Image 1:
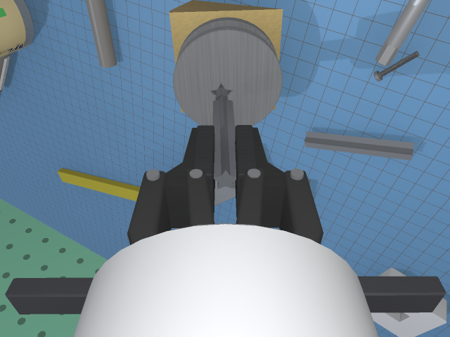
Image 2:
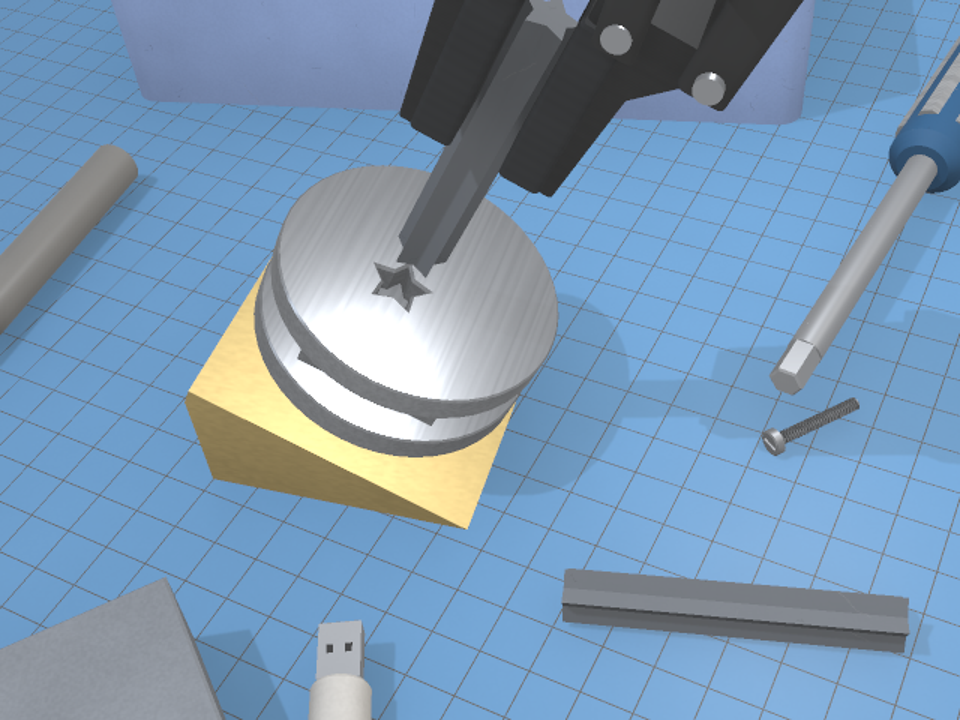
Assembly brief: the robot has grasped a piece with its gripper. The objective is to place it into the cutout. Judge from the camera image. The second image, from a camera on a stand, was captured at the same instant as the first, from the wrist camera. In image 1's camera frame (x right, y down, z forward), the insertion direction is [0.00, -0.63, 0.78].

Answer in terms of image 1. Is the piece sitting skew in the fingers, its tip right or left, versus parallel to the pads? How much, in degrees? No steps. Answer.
Left, 1°
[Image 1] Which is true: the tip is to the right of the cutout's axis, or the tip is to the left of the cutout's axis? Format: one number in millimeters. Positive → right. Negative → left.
1
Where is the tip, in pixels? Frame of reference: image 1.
(222, 103)
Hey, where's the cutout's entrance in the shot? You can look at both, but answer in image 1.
(221, 94)
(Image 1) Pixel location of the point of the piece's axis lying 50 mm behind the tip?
(225, 161)
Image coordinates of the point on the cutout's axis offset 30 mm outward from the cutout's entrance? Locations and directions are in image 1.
(221, 122)
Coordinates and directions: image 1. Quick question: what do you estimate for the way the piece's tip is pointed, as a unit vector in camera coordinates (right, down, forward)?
[-0.02, -0.64, 0.77]
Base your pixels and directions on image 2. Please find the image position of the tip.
(419, 255)
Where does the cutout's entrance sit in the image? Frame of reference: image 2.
(399, 284)
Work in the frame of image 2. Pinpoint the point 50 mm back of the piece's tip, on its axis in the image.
(520, 71)
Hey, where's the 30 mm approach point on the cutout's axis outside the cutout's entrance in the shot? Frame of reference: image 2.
(450, 185)
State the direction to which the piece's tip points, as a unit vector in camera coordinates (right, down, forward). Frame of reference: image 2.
[-0.37, 0.54, 0.76]
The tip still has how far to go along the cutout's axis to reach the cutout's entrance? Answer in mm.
10 mm
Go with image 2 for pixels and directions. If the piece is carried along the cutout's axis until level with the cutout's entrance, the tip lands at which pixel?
(402, 286)
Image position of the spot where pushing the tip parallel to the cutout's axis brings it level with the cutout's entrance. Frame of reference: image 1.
(222, 94)
